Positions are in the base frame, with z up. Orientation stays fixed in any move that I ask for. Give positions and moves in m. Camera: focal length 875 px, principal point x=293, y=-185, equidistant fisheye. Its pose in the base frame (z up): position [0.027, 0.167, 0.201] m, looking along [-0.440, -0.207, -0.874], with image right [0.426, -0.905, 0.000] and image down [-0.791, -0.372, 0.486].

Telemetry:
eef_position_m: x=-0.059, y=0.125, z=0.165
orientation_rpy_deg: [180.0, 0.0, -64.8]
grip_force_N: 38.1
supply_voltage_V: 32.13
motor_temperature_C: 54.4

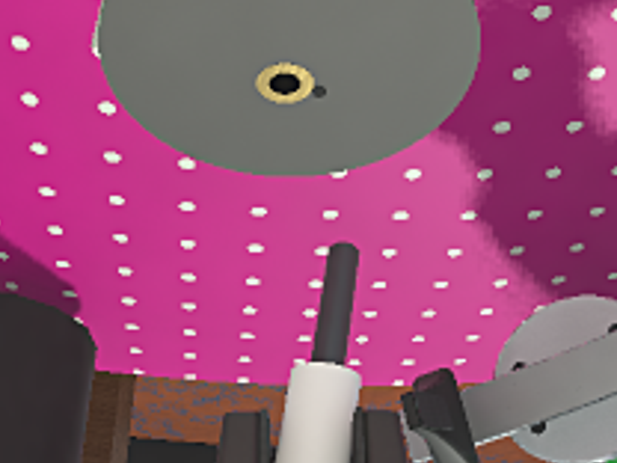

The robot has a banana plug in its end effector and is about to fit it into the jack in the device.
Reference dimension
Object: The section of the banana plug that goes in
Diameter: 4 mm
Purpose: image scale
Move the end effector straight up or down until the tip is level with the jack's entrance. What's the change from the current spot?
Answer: x=0.000, y=0.000, z=-0.026
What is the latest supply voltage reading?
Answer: 32.13 V
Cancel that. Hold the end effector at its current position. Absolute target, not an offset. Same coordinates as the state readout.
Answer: x=-0.059, y=0.125, z=0.165
